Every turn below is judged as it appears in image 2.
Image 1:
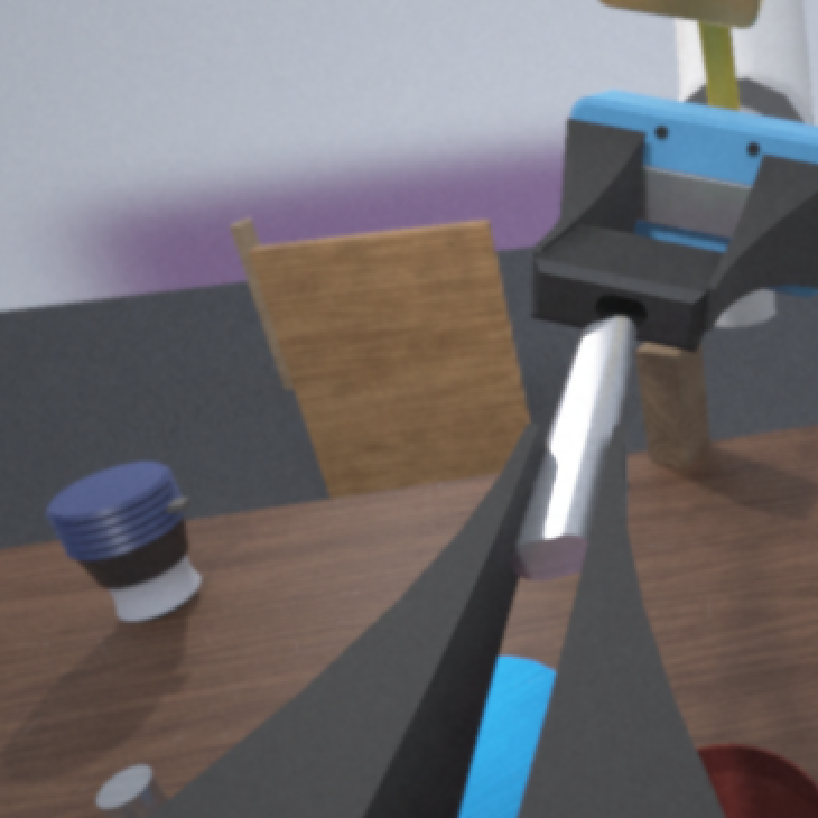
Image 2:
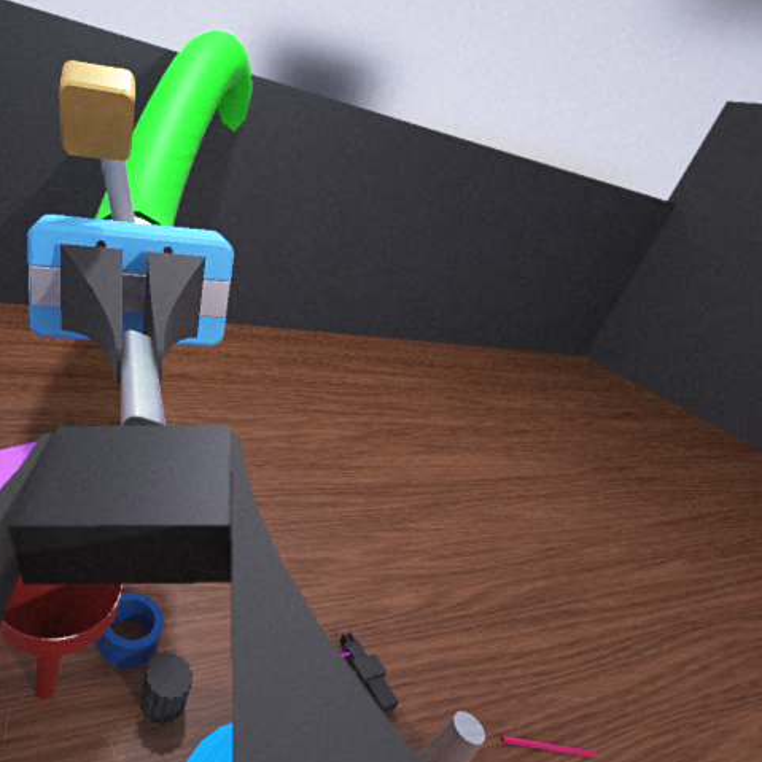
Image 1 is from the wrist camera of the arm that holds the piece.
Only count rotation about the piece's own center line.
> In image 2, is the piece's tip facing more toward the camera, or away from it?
toward
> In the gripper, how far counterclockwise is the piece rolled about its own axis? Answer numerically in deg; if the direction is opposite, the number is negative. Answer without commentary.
-19
